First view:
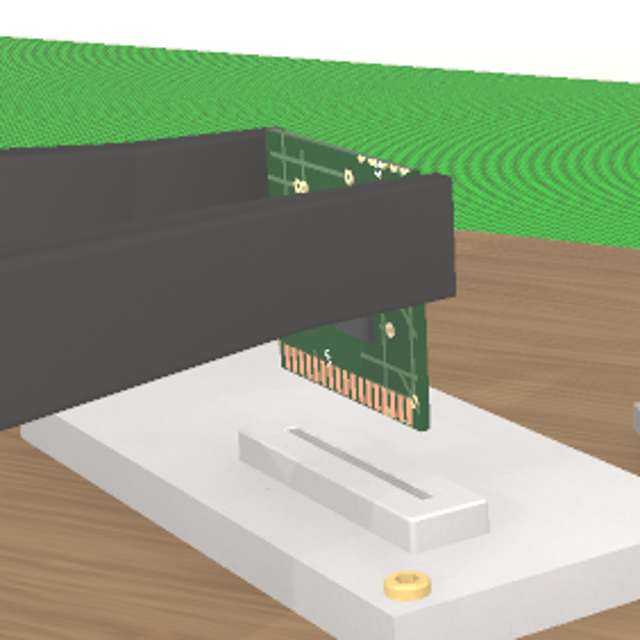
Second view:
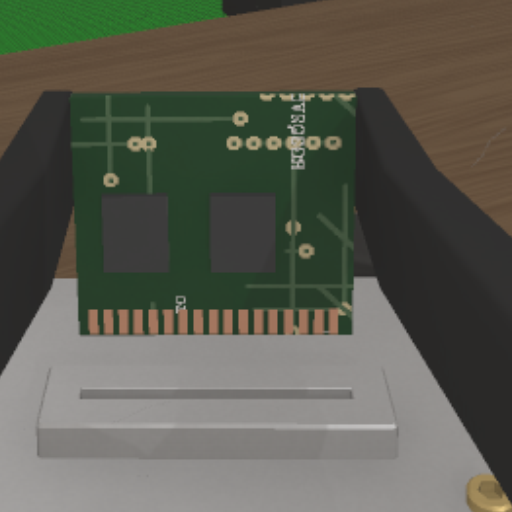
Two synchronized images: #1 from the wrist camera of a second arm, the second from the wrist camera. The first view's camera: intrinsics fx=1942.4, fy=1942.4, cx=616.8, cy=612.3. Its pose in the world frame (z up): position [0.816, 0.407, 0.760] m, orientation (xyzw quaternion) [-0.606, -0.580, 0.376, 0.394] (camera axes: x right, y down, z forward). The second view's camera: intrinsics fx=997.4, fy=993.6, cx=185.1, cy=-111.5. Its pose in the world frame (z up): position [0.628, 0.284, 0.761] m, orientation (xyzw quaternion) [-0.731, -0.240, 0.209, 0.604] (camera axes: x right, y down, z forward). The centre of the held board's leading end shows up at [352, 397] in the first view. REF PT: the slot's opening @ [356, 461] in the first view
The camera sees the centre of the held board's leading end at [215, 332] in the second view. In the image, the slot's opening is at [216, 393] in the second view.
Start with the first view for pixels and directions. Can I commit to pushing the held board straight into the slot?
Yes. It's lined up and straight, so guide it straight in.
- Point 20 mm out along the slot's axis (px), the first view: [348, 322]
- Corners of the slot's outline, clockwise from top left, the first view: [284, 429], [296, 426], [435, 496], [423, 499]
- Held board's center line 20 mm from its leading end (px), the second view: [213, 195]
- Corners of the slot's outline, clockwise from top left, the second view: [82, 388], [350, 388], [352, 398], [80, 398]
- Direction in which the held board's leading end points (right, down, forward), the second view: [0.02, 0.98, 0.18]
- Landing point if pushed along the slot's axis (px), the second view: [216, 393]
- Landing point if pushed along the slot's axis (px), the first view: [356, 461]
